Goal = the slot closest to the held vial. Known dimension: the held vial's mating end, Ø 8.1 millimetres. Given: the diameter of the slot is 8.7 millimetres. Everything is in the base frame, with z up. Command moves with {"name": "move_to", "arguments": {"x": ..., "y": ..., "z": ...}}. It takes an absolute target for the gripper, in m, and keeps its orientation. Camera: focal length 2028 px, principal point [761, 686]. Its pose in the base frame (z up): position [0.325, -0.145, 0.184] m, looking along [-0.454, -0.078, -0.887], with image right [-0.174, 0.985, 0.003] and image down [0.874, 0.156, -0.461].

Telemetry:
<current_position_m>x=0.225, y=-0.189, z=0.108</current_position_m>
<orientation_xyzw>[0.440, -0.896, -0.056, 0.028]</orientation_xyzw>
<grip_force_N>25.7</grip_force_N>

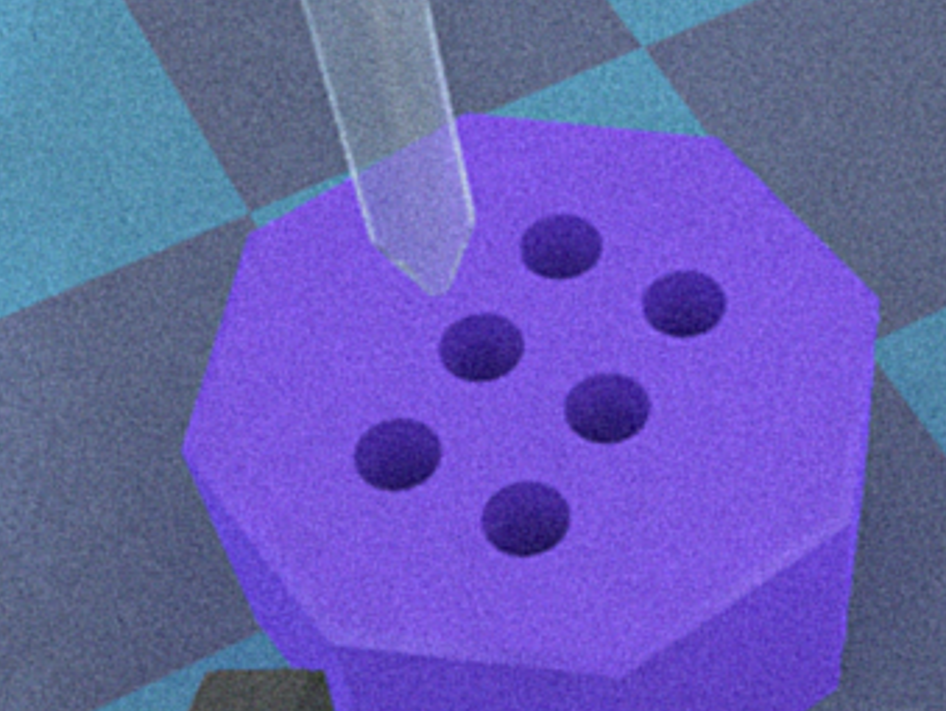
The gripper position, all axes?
x=0.225, y=-0.189, z=0.108
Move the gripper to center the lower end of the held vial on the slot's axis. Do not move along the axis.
{"name": "move_to", "arguments": {"x": 0.224, "y": -0.186, "z": 0.108}}
